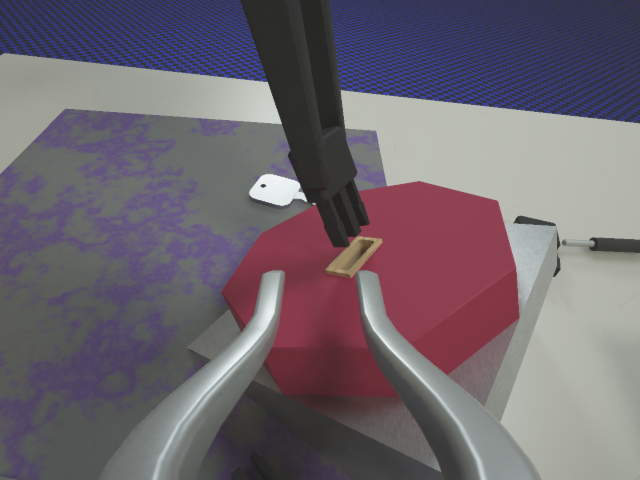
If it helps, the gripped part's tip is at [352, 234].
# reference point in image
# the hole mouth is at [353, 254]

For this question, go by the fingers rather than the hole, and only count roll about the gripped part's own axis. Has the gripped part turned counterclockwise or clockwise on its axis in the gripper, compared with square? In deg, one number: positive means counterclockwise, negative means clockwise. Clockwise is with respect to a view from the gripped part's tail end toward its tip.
-19.2
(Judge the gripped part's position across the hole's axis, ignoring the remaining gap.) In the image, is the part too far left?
No
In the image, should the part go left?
Yes
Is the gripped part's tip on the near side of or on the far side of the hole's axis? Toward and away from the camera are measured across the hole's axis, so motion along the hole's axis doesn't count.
far side
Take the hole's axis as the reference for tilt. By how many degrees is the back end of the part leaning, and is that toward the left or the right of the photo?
4.7°, toward the left.
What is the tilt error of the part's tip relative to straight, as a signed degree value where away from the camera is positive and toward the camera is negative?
-4.2°
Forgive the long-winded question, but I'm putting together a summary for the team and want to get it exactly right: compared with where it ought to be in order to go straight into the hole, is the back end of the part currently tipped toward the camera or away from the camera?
Away
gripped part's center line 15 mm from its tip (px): [338, 199]
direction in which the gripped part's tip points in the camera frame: [0.37, 0.84, 0.40]
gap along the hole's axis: 7.4 mm
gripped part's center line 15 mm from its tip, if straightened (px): [341, 199]
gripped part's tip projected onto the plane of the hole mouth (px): [356, 251]
